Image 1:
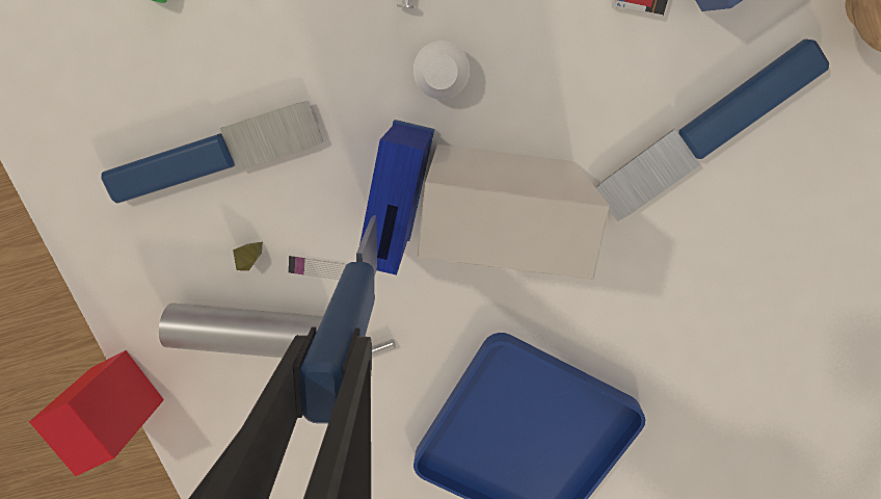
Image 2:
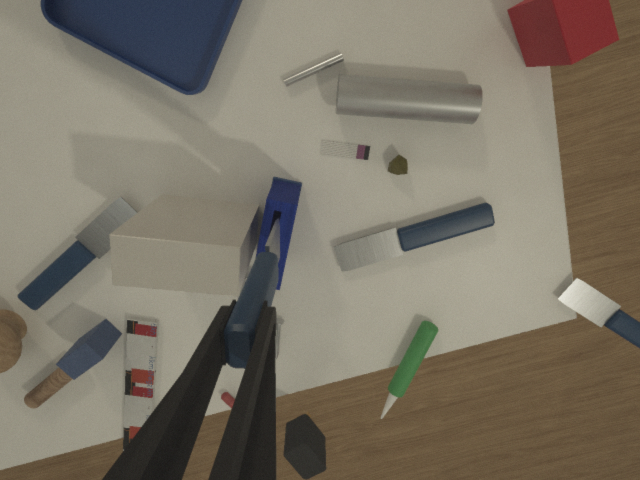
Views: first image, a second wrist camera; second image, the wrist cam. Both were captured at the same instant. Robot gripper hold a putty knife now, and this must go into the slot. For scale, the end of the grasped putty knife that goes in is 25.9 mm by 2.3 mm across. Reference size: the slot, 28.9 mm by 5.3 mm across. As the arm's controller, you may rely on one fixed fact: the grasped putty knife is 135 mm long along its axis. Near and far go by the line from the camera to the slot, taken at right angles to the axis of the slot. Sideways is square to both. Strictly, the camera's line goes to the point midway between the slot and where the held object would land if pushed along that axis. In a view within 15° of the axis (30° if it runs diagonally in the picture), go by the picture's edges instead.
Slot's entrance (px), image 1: [387, 232]
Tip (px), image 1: [375, 238]
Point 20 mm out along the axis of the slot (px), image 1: [381, 245]
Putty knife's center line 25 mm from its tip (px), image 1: [369, 257]
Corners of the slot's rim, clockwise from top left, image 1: [387, 204], [398, 206], [387, 260], [376, 257]
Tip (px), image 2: [279, 235]
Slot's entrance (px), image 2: [274, 230]
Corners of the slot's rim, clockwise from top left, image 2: [274, 210], [281, 211], [274, 250], [266, 248]
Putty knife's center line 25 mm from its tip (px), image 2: [274, 248]
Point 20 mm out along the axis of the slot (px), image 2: [271, 240]
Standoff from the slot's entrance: 10 mm
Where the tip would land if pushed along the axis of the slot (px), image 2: [280, 230]
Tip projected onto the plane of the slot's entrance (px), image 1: [378, 232]
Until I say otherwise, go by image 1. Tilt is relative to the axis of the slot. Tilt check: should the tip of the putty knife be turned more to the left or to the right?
right
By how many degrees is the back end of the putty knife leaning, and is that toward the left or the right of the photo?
2°, toward the right.
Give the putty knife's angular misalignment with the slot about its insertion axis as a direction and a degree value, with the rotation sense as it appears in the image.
anticlockwise 12 deg
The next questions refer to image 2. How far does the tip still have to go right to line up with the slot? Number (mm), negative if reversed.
-4
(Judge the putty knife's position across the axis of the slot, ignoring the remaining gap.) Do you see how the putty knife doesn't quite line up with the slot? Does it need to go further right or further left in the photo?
It needs to go further left.
